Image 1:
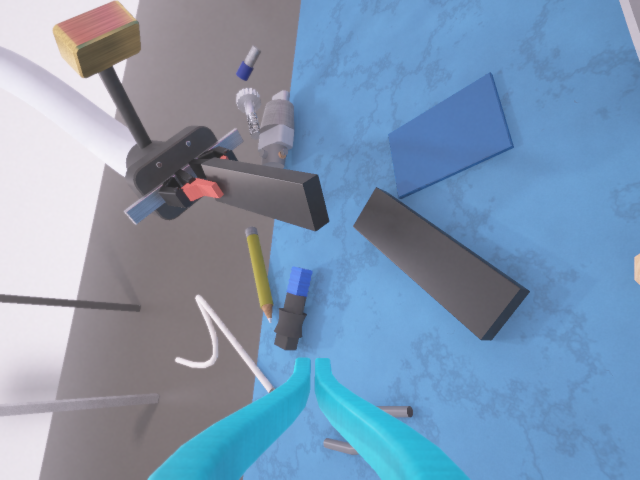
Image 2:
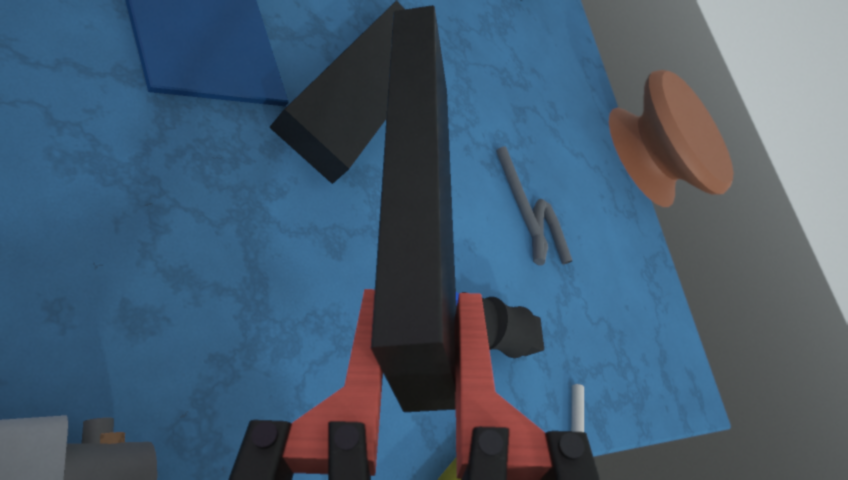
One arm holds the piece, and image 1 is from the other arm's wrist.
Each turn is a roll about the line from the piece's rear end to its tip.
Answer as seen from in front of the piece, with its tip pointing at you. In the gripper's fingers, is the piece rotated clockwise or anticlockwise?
Clockwise
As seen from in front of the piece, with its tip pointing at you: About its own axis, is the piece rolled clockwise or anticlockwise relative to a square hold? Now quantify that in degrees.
Clockwise, 11 degrees
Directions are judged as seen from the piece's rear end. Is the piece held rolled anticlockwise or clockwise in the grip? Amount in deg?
Anticlockwise, 11 degrees
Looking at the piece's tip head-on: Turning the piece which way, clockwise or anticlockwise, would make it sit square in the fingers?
Anticlockwise
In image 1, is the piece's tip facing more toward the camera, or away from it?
Toward
